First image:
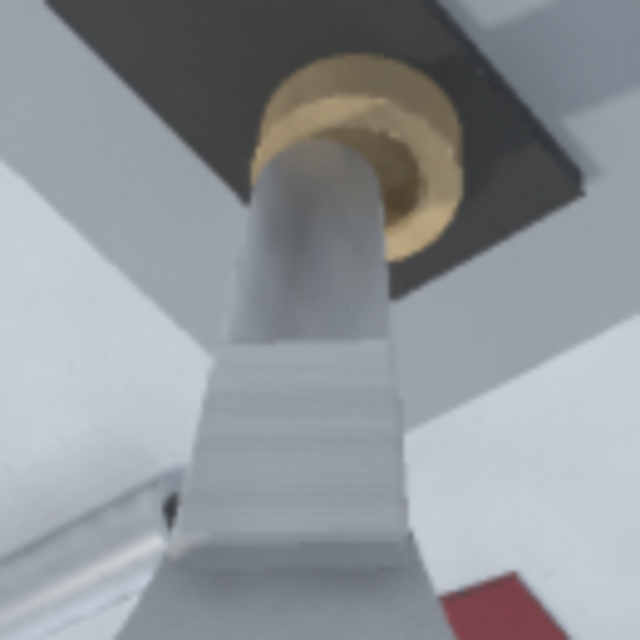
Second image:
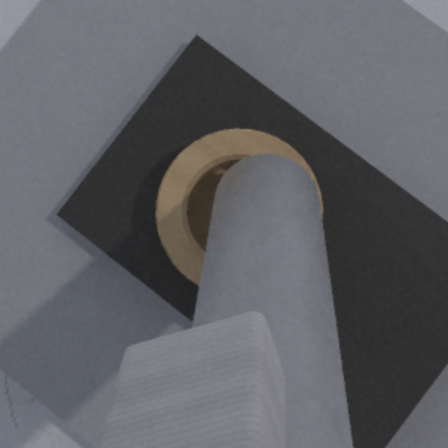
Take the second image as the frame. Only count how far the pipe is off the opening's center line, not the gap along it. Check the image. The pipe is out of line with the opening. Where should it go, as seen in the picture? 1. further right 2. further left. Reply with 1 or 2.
2
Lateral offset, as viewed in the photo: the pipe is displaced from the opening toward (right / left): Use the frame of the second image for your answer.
Right
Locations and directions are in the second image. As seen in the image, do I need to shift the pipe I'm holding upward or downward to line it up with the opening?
downward
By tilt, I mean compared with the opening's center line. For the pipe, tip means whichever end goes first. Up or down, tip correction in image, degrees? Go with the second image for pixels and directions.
Down 20.5°
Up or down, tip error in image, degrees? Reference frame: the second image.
Up 20.5°
